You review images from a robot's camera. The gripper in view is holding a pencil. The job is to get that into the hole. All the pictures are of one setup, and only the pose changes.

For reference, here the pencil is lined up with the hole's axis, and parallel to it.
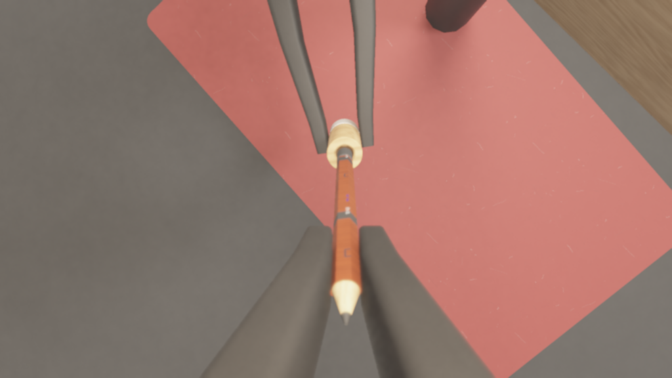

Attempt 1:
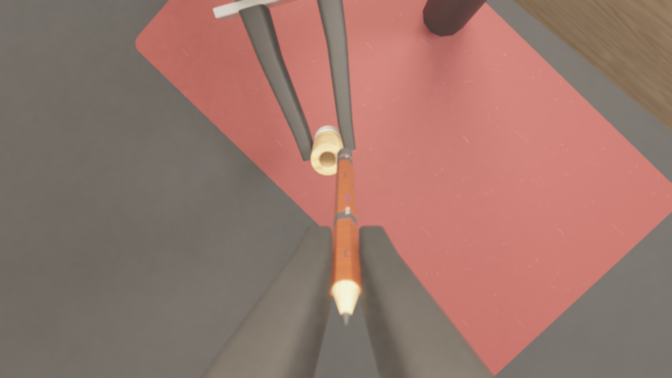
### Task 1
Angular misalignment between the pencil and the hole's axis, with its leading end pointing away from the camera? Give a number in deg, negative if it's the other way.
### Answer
0

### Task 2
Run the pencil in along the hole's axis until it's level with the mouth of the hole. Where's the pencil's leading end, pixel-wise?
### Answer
(344, 148)

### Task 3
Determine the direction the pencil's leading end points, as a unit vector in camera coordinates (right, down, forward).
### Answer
[0.02, -0.43, 0.90]

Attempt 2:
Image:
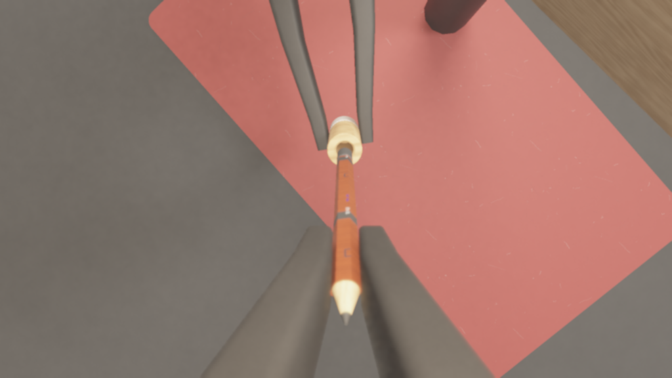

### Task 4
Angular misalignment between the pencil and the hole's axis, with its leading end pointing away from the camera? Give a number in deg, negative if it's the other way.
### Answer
0

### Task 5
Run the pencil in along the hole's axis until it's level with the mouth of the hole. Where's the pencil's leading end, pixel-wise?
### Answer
(344, 151)

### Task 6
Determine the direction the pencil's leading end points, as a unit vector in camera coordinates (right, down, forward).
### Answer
[0.02, -0.43, 0.90]
